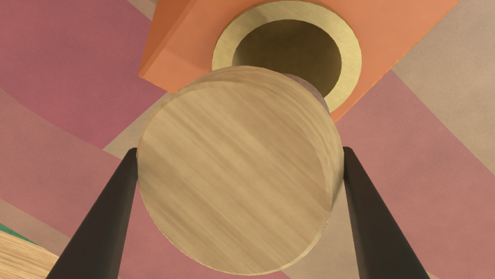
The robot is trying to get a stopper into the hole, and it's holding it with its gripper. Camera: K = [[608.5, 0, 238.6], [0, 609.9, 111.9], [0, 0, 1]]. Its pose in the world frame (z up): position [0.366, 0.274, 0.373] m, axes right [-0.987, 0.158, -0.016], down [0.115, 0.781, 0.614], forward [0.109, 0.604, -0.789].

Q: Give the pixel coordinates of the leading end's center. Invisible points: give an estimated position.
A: (282, 120)
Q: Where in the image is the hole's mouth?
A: (286, 67)
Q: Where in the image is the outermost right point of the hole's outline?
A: (341, 63)
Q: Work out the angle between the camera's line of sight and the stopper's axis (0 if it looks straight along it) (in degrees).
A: 24 deg
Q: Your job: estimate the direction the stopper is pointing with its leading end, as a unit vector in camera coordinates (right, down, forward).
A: [0.33, -0.30, 0.90]
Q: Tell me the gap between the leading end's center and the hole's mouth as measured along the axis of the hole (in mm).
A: 19.2 mm
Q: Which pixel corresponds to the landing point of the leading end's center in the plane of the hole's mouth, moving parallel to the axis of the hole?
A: (280, 79)
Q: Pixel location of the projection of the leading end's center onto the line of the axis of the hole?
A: (289, 108)
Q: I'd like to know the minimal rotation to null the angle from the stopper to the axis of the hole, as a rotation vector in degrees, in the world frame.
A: [-22, -16, 0]
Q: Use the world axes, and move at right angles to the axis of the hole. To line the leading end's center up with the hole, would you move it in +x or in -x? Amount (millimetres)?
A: -x, 2.3 mm
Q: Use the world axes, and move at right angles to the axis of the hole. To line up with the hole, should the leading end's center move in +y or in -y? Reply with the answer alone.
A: -y
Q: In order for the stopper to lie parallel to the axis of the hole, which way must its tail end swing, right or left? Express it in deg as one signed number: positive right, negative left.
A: 16
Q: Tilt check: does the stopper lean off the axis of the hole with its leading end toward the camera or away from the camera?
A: Away
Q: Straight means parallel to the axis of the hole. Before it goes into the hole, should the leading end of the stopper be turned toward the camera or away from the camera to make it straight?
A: toward
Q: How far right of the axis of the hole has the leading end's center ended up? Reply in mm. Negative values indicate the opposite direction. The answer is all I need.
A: -2.1
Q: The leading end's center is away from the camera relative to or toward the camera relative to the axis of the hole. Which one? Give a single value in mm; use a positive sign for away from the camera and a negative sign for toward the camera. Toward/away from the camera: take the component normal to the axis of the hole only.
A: 3.9
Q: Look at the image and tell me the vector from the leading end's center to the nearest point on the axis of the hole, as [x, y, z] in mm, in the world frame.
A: [-2.3, -3.8, 0.0]
